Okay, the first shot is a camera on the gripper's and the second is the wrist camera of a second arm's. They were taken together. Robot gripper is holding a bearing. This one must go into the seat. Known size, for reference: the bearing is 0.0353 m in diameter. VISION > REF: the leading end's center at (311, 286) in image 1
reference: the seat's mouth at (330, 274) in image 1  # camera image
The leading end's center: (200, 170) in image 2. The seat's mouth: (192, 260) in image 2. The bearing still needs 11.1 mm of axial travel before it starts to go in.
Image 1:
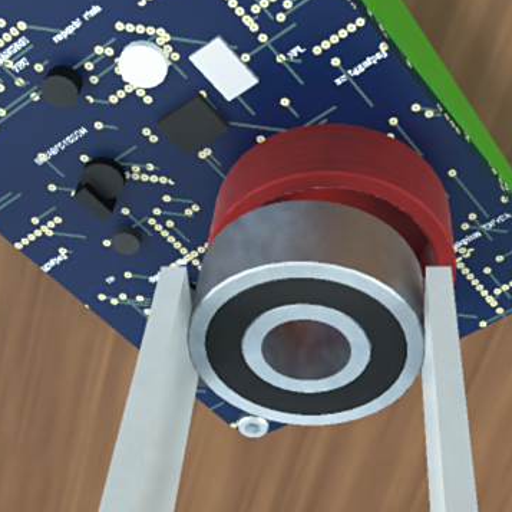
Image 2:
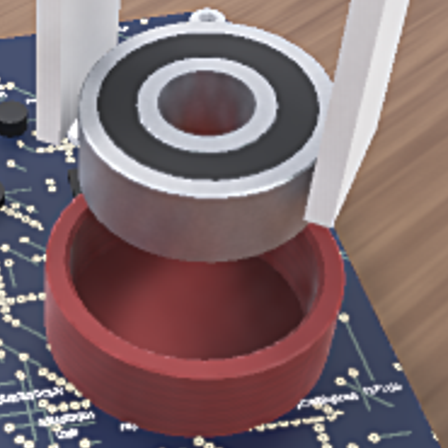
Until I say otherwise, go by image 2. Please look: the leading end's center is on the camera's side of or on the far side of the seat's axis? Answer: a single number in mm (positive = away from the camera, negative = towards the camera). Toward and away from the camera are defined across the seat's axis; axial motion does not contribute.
7.9

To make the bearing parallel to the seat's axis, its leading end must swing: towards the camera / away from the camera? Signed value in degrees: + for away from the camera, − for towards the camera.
-2

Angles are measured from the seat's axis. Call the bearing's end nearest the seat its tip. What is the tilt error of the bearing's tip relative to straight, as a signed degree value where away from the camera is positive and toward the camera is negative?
+2°

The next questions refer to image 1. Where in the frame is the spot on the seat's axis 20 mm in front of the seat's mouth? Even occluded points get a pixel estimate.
(327, 360)

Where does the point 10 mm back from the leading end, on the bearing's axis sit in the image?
(307, 332)

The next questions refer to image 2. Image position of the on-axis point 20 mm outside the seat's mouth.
(204, 164)

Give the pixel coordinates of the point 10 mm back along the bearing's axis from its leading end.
(204, 121)

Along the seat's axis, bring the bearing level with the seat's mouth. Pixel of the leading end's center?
(193, 222)

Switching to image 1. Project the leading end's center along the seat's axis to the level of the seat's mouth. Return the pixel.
(314, 241)
